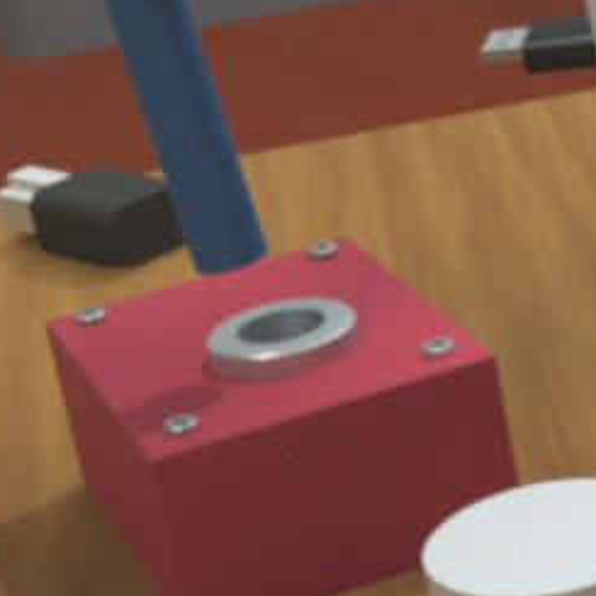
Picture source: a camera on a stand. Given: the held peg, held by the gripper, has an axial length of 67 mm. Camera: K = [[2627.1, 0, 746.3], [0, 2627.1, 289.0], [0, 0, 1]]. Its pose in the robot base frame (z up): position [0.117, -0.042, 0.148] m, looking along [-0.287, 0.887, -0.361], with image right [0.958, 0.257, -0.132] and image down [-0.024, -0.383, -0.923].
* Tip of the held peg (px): (231, 259)
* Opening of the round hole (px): (280, 325)
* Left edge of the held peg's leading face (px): (195, 270)
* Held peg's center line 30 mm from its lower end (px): (157, 36)
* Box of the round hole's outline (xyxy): [236, 308, 325, 343]
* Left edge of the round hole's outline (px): (236, 335)
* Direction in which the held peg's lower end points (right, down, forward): [0.23, 0.90, 0.36]
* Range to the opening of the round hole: 34.6 cm
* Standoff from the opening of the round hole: 11.6 mm
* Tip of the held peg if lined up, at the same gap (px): (263, 242)
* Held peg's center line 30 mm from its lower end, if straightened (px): (182, 32)
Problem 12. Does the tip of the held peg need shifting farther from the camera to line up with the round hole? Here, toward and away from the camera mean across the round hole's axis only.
Yes
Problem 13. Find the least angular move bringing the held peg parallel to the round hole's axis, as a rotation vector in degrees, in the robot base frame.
[-2, 6, 0]
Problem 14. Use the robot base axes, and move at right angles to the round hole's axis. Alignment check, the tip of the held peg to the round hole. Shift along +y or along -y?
+y
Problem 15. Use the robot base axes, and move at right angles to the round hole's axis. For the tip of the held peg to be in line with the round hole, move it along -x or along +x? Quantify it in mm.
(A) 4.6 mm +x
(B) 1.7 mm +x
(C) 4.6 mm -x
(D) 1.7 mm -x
B
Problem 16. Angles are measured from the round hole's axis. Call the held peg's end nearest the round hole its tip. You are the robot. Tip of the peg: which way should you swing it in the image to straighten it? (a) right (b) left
b
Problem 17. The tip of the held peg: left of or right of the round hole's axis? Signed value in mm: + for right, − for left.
-4.3
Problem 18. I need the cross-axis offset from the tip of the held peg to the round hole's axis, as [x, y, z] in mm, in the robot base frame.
[1.7, 5.8, 0.0]
